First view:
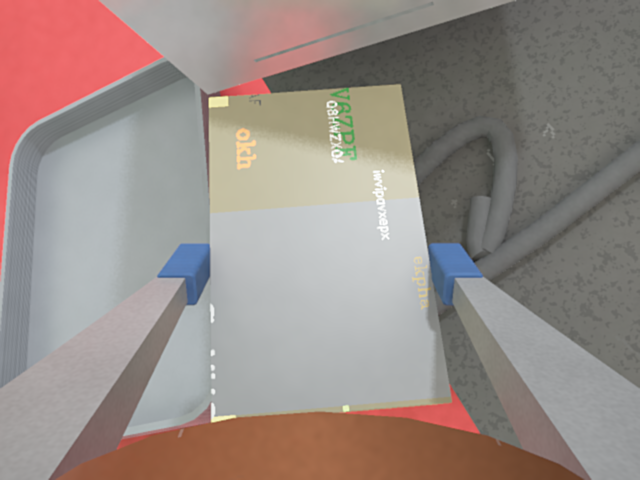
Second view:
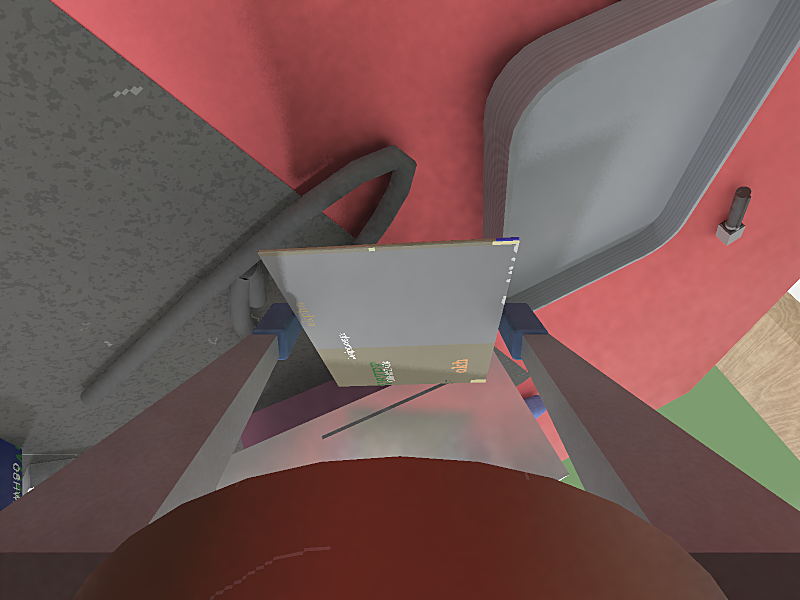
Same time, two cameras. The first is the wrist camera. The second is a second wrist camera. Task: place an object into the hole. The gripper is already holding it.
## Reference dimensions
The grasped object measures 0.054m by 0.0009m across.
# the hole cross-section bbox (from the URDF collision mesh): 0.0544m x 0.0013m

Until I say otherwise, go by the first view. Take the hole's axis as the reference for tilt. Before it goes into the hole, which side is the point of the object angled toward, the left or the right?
It's angled toward the left.
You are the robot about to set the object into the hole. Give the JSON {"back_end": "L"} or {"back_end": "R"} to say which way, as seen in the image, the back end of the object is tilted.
{"back_end": "R"}
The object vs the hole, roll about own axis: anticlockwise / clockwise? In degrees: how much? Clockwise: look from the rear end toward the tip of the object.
24° clockwise
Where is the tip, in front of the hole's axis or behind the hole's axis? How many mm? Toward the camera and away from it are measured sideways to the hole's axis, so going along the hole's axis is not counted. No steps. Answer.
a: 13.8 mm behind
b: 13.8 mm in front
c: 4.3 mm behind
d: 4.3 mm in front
c
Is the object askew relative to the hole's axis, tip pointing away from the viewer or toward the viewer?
away
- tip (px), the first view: (305, 91)
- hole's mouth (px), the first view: (337, 34)
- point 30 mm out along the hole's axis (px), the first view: (340, 128)
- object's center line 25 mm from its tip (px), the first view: (311, 170)
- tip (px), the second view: (411, 383)
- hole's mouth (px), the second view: (387, 408)
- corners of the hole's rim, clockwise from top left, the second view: (323, 435), (446, 380), (447, 383), (325, 438)
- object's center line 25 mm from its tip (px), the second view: (406, 357)
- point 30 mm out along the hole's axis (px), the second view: (383, 380)
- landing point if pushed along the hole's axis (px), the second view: (411, 397)
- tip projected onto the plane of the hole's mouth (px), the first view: (304, 45)
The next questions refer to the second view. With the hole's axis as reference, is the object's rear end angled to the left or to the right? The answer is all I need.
left
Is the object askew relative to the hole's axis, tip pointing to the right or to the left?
right
